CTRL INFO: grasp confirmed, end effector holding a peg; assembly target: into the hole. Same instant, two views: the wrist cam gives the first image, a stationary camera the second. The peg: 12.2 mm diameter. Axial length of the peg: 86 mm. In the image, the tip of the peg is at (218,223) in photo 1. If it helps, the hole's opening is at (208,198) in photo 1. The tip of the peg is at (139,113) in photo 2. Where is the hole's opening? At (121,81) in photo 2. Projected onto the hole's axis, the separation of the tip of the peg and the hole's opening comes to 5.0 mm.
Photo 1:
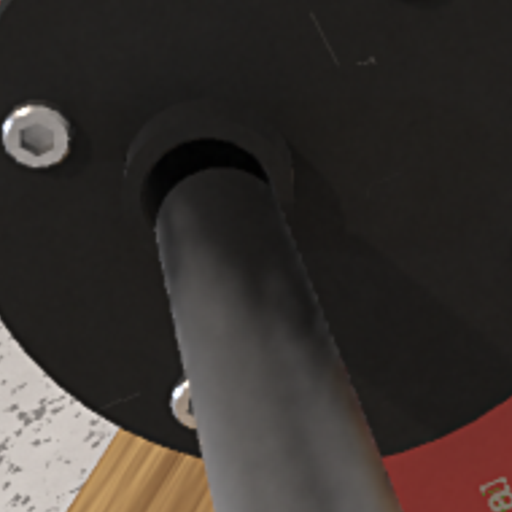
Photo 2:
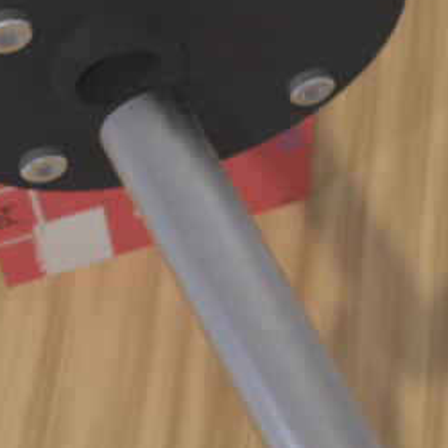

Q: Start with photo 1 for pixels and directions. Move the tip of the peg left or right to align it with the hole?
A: Left

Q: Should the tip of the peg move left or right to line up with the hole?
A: Left

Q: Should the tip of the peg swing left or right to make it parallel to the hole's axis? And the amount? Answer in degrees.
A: 7.2° right

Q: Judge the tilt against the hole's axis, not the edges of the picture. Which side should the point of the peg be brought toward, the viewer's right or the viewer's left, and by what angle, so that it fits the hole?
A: The viewer's right, 7.2°

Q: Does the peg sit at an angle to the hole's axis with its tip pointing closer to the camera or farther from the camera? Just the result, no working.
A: Farther
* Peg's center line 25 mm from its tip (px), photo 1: (253,337)
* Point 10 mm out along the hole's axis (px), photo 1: (206,245)
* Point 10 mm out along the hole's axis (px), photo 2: (143,145)
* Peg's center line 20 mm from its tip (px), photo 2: (207,237)
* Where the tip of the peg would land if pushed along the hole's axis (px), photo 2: (128,82)
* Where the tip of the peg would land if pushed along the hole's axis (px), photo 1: (219,199)

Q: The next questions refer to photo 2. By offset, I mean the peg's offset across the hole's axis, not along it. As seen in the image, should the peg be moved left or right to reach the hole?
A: Left

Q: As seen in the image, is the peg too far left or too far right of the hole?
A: Too far right
